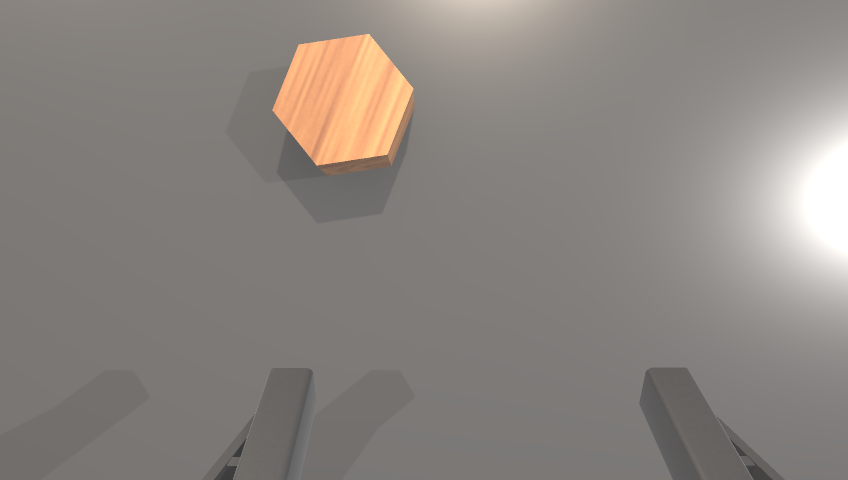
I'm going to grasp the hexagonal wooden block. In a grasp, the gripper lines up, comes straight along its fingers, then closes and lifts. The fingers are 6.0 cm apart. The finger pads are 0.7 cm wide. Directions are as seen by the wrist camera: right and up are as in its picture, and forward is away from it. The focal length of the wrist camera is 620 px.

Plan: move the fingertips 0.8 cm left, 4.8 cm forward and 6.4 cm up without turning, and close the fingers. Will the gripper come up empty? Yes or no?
Yes

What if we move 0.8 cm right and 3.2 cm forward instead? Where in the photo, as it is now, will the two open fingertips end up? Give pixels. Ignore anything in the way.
(372, 354) and (627, 354)

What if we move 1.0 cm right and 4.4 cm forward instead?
(384, 346) and (620, 345)
